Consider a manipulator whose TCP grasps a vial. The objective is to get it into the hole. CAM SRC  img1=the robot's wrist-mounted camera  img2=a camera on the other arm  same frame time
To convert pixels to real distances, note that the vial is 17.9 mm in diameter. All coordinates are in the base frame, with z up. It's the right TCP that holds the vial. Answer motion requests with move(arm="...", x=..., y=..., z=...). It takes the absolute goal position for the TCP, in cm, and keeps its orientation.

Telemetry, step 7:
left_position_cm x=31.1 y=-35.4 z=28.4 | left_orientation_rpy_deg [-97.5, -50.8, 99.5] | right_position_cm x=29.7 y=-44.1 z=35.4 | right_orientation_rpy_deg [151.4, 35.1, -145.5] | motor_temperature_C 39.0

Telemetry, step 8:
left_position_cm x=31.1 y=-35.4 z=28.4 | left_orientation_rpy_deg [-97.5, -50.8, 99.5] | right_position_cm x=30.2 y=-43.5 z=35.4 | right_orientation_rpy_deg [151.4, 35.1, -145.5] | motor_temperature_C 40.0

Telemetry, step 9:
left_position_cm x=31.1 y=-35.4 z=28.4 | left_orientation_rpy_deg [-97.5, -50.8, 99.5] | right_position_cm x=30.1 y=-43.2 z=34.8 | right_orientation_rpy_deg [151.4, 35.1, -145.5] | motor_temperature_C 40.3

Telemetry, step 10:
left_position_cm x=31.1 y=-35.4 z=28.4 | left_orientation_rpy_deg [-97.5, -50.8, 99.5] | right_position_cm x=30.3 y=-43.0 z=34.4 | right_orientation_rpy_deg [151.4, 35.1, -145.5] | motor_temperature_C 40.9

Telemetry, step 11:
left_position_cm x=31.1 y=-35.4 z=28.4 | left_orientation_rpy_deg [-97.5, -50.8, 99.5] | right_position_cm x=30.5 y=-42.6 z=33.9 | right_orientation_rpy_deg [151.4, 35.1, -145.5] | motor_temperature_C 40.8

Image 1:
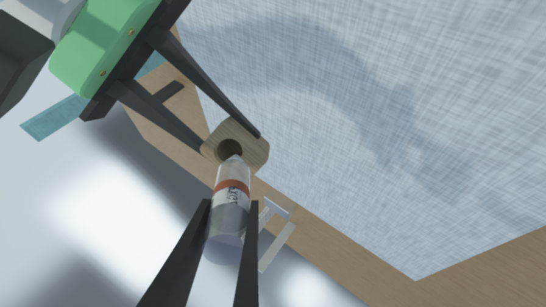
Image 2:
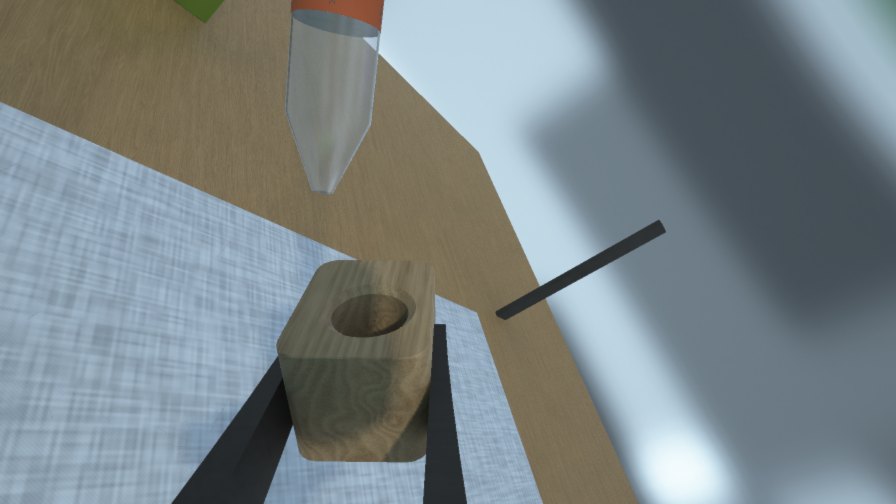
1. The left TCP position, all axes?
x=31.1 y=-35.4 z=28.4

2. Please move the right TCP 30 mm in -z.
move(arm="right", x=30.5, y=-42.6, z=30.9)

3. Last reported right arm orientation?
[151.4, 35.1, -145.5]
